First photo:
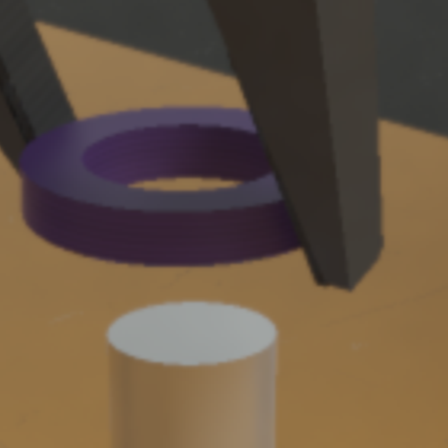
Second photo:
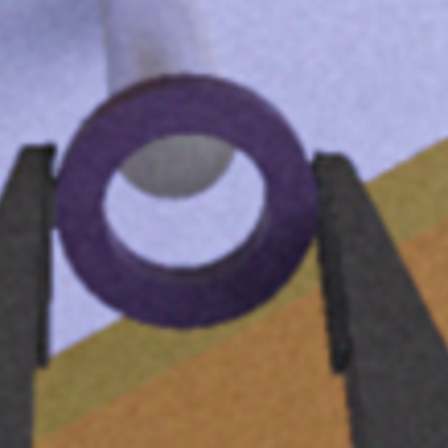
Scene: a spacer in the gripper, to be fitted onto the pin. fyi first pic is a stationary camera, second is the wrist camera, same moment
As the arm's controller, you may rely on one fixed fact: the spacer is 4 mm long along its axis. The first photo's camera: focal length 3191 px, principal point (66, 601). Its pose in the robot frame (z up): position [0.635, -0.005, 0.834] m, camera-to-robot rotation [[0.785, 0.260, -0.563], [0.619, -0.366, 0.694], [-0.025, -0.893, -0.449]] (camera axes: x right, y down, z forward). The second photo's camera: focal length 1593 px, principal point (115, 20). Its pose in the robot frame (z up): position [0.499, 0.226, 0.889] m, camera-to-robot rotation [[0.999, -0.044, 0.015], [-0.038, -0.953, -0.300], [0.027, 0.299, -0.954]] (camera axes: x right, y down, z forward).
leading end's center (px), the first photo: (184, 211)
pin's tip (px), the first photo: (191, 332)
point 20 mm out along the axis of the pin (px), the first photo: (189, 68)
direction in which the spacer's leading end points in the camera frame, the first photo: [0.03, 0.89, 0.45]
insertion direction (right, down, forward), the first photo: [0.03, 0.89, 0.45]
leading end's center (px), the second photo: (183, 193)
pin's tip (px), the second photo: (173, 141)
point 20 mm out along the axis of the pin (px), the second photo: (188, 230)
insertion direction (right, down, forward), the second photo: [-0.03, -0.30, 0.95]
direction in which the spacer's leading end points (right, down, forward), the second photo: [-0.03, -0.30, 0.95]
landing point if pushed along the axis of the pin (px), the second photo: (176, 152)
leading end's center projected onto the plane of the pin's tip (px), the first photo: (185, 338)
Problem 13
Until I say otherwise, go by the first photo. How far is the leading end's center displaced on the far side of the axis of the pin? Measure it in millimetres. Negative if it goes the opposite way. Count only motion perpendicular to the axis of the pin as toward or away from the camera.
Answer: -1
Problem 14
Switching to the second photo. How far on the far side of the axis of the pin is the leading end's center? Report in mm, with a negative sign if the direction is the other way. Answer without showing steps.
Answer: 1
